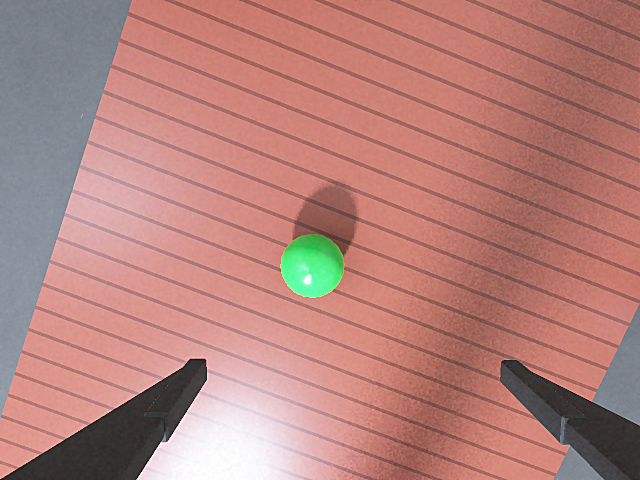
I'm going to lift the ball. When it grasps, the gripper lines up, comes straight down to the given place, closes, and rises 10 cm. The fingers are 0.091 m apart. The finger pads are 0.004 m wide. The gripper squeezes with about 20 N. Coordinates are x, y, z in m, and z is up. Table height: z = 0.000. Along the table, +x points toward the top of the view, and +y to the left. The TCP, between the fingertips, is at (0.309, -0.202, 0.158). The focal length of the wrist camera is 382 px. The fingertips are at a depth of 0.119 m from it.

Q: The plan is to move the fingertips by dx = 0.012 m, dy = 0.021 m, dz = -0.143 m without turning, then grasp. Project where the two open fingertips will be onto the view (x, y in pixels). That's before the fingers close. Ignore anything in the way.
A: (238, 258) and (371, 259)

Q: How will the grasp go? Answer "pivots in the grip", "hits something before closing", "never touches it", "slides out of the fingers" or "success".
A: success

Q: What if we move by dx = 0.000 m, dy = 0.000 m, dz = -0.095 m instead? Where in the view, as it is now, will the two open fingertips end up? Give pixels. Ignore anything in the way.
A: (257, 294) and (421, 294)
